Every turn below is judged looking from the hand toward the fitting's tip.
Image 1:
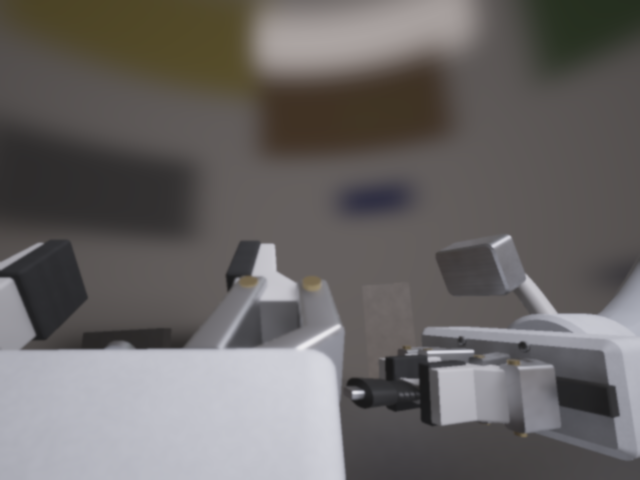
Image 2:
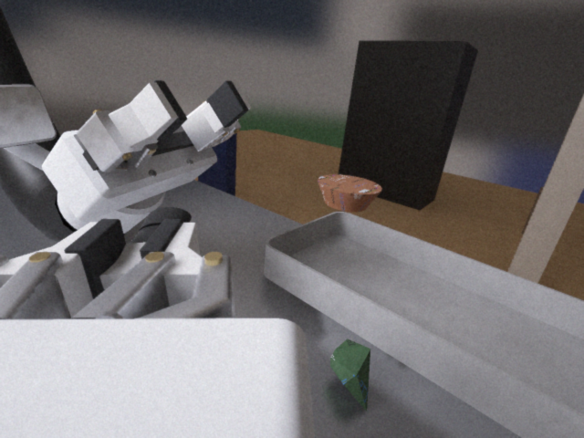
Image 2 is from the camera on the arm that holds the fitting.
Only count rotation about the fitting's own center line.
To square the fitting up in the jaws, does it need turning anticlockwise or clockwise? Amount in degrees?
5.3° clockwise
